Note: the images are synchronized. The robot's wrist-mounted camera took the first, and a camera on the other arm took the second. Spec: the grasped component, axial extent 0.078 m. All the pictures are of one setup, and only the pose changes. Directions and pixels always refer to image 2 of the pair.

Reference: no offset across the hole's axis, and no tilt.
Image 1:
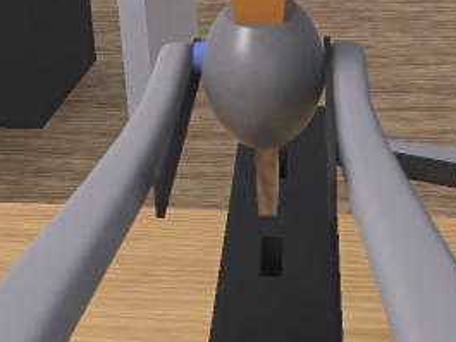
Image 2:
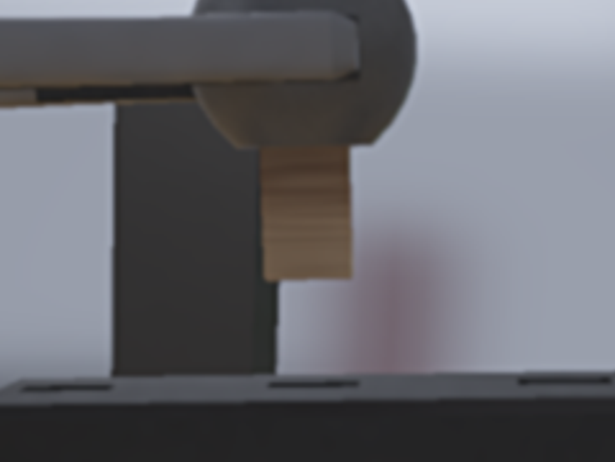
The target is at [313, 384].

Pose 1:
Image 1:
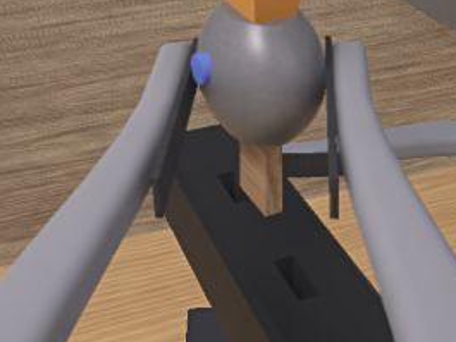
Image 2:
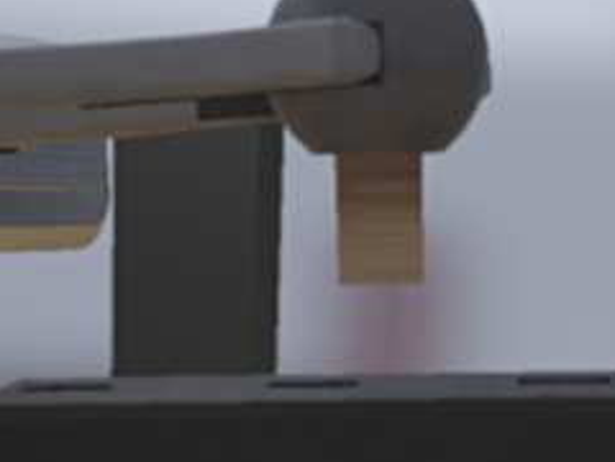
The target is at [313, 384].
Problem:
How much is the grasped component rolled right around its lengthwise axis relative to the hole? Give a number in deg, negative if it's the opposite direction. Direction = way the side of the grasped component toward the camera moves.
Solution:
4
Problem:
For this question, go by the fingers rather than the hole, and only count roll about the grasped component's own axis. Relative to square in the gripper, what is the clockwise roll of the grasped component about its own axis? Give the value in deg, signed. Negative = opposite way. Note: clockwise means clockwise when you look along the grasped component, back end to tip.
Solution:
-30
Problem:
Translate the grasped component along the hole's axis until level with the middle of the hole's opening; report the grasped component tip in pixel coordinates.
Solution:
[383, 379]
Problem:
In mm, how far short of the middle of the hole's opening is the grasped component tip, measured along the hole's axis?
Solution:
10 mm

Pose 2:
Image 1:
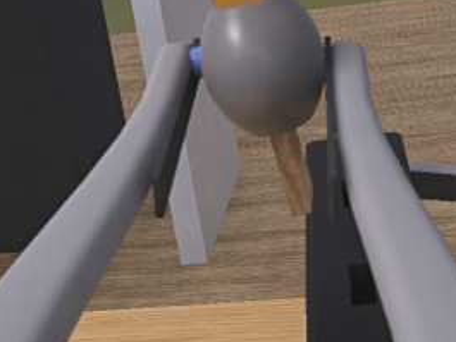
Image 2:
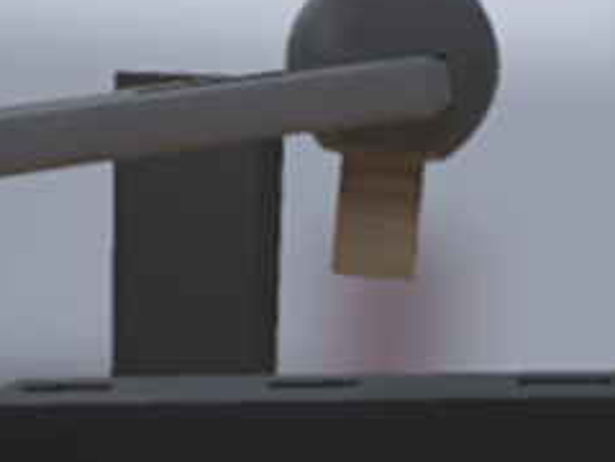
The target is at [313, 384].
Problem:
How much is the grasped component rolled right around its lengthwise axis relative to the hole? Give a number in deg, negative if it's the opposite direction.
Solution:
-1
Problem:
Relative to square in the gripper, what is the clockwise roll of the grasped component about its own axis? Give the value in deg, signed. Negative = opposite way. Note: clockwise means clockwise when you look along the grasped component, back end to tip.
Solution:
1
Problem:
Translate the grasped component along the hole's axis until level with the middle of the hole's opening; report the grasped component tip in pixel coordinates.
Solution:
[375, 373]
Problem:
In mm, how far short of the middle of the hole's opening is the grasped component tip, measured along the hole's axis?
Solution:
11 mm
